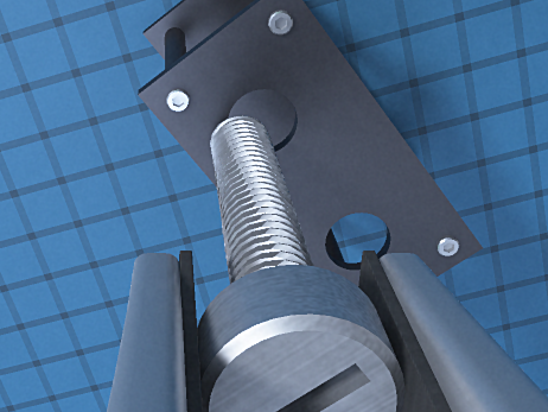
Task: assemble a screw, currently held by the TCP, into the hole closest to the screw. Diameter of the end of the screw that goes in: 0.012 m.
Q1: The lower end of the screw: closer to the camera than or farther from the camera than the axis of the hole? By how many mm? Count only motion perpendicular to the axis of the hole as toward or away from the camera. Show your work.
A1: Leading end at (240,142), hole at (262,122)
Gap along the axis ≈ 1.1 mm
Pushed straight in, it lands at (239,140)
Its miss has a component of 11.1 px farther from the camera
Scale that way ≈ 4.75 px/mm
Offset = 11.1 / 4.75 = 2.3 mm
So: 2.3 mm farther

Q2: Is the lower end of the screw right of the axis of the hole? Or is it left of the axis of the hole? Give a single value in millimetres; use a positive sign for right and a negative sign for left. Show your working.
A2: Leading end at (240,142), hole at (262,122)
Gap along the axis ≈ 1.1 mm
Pushed straight in, it lands at (239,140)
Its miss has a component of 26.6 px left
Scale that way ≈ 5.15 px/mm
Offset = 26.6 / 5.15 = 5.2 mm
So: -5.2

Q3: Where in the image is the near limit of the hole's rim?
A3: (254,90)

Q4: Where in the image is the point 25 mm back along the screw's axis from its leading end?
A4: (253,198)

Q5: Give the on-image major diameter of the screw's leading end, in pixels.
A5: 59

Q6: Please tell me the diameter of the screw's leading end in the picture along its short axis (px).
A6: 54

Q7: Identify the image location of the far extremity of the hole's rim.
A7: (270,153)

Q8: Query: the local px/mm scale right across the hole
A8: 5.2

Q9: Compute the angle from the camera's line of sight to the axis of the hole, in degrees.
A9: 21

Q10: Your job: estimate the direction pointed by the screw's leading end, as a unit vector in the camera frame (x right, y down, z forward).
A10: [0.00, -0.41, 0.91]

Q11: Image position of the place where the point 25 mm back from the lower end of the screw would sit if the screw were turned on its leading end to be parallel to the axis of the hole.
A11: (253,198)
